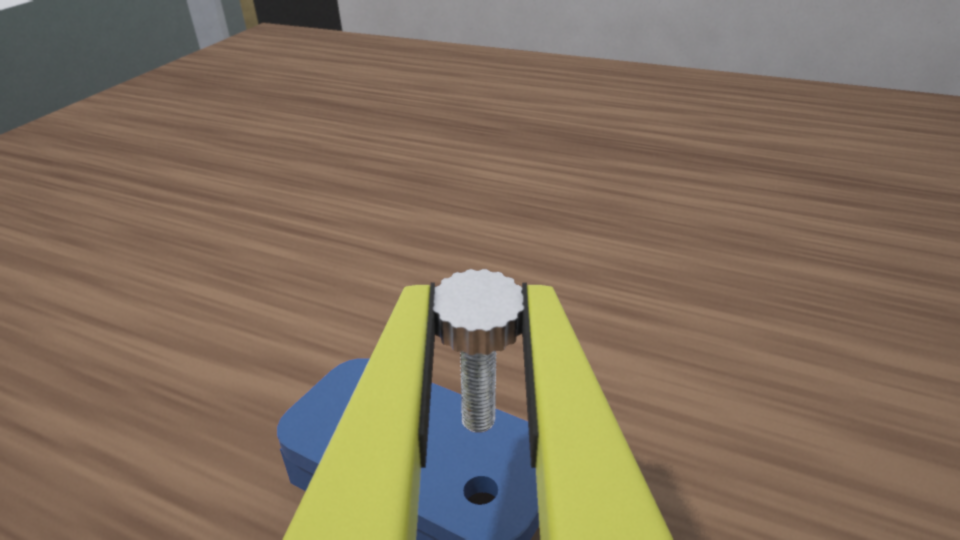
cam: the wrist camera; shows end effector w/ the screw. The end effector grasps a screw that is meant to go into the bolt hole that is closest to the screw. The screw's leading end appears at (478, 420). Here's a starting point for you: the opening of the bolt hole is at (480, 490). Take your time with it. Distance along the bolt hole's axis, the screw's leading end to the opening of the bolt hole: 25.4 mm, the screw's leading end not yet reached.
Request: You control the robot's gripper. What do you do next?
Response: Tilt the screw's back end 3 degrees to the left and 4 degrees further from the camera, pivoting on its bottom. Shift the screw 0.8 mm to the left. Then guide it straight in.
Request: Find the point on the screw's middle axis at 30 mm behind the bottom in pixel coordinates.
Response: (478, 327)
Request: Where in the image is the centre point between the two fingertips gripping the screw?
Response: (478, 298)
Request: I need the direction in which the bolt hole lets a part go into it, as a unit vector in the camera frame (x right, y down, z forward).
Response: [0.05, 0.82, 0.57]
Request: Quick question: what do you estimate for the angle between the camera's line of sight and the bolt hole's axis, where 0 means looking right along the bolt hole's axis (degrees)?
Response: 38 degrees
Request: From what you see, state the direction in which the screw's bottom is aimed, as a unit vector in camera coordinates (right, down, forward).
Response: [0.00, 0.78, 0.62]
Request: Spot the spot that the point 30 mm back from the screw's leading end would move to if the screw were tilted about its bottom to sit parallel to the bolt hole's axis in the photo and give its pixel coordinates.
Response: (470, 322)
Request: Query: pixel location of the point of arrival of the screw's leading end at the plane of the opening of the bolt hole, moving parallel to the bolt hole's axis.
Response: (483, 489)
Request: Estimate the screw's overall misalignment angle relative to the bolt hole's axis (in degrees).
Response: 5 degrees
